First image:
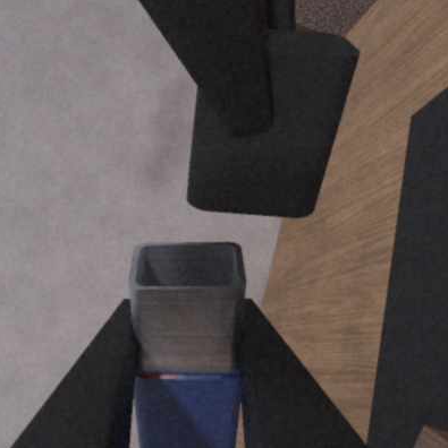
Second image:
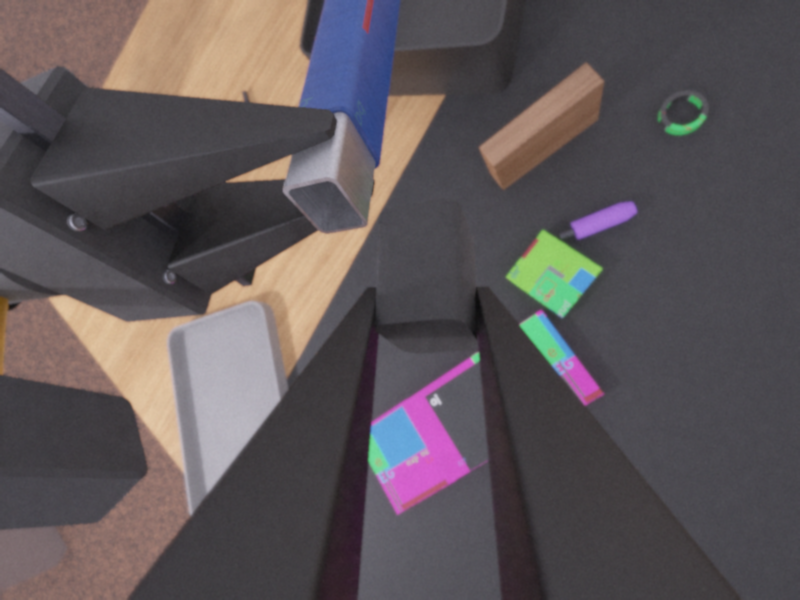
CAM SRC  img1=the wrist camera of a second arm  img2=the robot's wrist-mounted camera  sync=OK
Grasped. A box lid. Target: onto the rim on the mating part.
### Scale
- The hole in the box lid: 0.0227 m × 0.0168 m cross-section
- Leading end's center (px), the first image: (247, 192)
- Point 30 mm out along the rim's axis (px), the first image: (186, 101)
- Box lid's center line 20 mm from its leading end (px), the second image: (429, 299)

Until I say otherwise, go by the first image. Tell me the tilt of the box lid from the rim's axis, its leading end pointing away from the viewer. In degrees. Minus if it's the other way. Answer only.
-2

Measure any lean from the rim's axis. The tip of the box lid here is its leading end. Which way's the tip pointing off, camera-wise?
Toward the camera.
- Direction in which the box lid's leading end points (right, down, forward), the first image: [-0.02, 0.77, 0.64]
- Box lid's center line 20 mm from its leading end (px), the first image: (265, 98)
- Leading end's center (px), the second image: (429, 229)
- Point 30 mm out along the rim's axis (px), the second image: (308, 311)

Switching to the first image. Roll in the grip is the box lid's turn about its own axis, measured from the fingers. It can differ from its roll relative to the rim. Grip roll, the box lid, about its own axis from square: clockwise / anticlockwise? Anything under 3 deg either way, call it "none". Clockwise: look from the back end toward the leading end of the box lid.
Anticlockwise

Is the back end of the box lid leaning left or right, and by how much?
Right, 5°

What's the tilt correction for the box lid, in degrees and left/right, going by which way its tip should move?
5° right

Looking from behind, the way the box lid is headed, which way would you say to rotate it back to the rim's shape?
Counterclockwise.
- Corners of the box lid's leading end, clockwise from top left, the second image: (373, 209), (456, 194), (477, 246), (407, 256)

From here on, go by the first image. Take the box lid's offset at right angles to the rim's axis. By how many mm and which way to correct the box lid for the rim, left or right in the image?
11.6 mm left

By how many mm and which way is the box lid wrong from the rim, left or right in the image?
11.6 mm right
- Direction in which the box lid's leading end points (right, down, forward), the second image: [0.02, -0.93, 0.38]
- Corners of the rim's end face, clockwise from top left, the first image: (134, 243), (240, 241), (247, 289), (127, 289)
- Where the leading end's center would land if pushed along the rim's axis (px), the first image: (247, 202)
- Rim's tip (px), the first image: (186, 264)

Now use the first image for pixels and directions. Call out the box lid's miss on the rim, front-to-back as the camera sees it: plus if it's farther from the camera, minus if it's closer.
+25.0 mm
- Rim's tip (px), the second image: (327, 208)
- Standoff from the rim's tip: 2.3 mm
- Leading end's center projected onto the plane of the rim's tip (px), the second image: (429, 222)

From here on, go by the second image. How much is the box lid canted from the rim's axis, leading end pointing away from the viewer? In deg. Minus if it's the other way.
-4

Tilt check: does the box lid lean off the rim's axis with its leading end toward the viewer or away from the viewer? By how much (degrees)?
Toward, 4 deg

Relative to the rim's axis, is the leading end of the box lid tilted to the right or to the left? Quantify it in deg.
Left, 3 deg

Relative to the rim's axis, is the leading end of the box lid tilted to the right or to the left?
Left
